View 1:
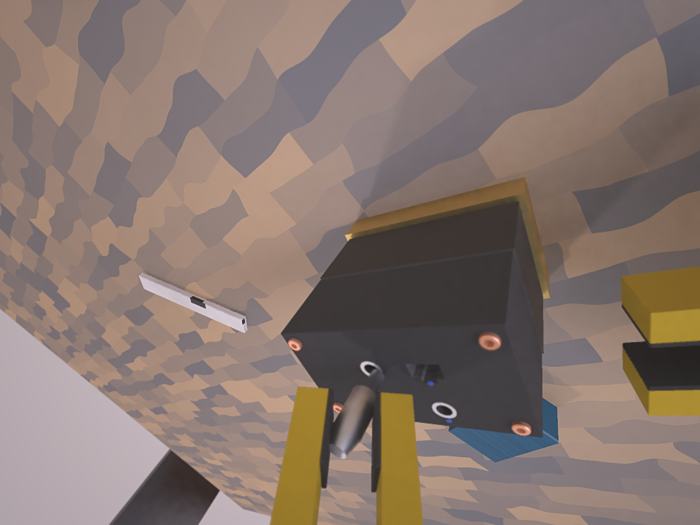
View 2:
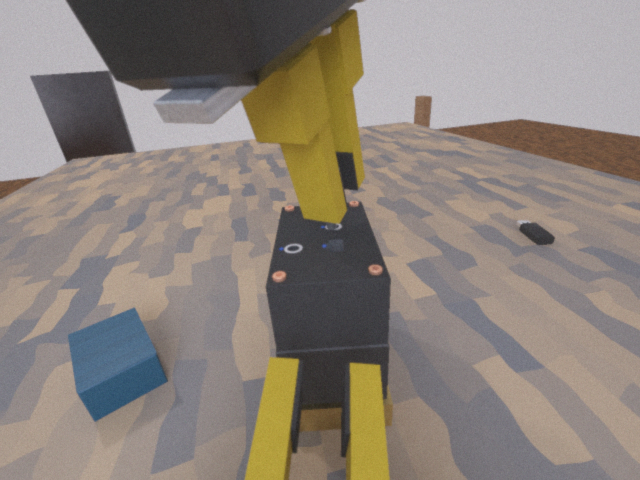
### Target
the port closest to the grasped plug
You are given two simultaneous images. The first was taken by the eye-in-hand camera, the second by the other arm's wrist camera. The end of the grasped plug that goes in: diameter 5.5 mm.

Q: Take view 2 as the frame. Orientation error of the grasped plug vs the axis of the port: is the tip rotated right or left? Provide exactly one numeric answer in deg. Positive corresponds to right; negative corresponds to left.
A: -4
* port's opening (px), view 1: [371, 369]
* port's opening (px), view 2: [333, 226]
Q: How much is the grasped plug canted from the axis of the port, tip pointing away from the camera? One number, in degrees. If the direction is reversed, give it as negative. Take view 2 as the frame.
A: -3
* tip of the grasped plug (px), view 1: [378, 372]
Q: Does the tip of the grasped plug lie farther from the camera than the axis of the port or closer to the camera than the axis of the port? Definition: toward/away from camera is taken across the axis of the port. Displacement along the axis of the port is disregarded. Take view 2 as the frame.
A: closer
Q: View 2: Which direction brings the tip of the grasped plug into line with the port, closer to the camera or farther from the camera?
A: farther
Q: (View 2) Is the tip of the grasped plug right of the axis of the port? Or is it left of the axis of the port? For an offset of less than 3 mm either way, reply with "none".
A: none
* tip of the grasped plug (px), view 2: [331, 228]
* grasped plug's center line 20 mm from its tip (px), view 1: [355, 416]
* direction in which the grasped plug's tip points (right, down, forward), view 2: [-0.01, 0.91, 0.42]
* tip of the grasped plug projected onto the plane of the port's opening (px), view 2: [331, 228]
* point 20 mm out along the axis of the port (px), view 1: [351, 415]
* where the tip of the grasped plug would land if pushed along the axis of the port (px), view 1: [378, 372]
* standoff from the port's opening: 0.3 mm
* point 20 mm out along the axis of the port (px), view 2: [331, 192]
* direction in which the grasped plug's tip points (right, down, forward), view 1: [0.46, -0.51, 0.72]
